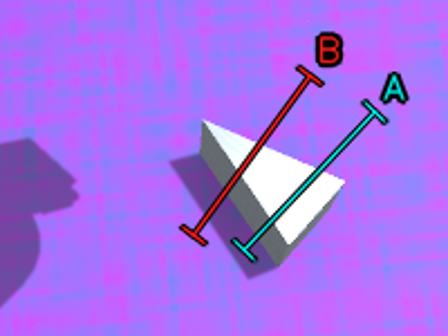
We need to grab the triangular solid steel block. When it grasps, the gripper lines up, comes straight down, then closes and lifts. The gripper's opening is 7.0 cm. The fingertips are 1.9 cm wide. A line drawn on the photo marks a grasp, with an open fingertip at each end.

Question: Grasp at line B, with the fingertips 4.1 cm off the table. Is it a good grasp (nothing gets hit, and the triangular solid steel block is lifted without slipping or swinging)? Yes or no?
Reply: No
